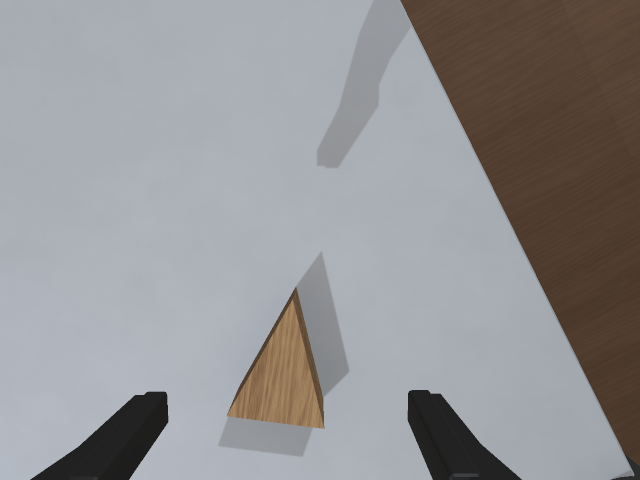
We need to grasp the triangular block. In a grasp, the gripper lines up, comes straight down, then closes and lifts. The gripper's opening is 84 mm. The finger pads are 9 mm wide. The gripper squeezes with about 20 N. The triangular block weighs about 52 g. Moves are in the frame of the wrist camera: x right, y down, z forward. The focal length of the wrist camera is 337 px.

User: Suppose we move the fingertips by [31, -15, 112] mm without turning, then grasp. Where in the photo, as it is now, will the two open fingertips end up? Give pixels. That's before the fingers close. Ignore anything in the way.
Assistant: [288, 304] and [410, 303]

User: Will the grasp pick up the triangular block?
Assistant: No.

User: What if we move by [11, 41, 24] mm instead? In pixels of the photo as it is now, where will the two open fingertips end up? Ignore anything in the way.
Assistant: [220, 476] and [419, 474]

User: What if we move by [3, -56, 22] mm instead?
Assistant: [198, 246] and [400, 246]

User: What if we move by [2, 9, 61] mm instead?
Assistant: [223, 366] and [380, 365]

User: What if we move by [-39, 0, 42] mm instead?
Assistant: [126, 363] and [303, 362]
